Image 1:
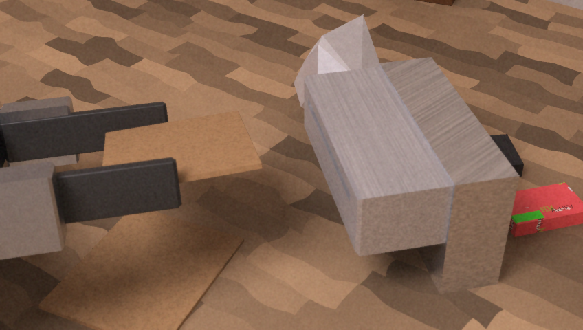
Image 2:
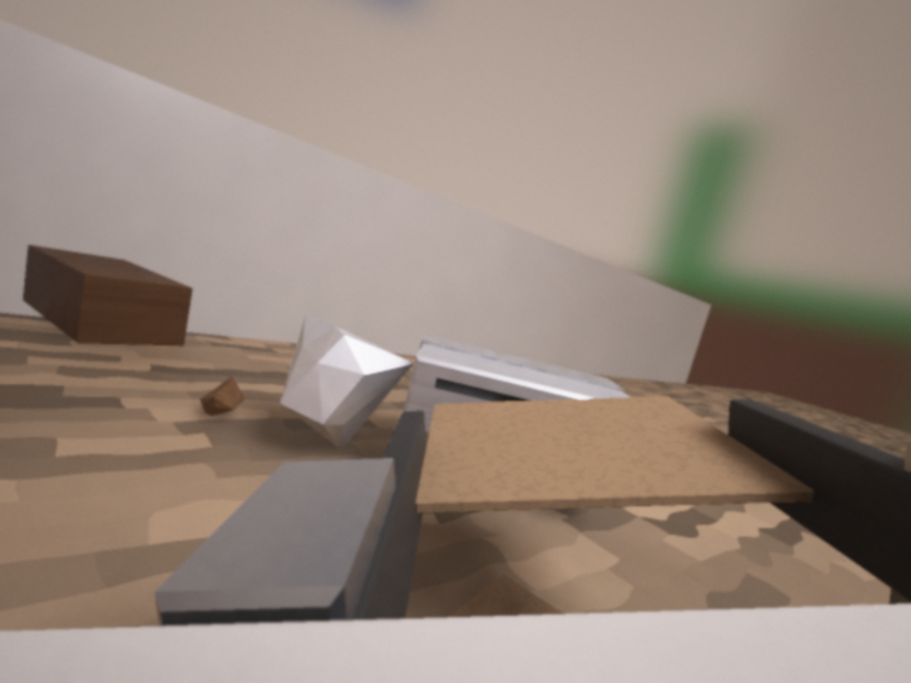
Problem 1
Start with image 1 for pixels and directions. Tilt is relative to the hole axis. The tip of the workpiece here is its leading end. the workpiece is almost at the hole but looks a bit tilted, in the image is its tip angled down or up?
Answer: its tip is angled up.

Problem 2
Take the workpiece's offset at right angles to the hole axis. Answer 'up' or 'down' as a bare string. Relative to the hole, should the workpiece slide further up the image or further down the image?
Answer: down

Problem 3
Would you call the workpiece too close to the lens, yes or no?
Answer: Yes

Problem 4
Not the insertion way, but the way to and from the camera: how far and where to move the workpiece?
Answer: 5 mm farther from the camera

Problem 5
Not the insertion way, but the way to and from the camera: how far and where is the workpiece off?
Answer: 5 mm too close to the camera
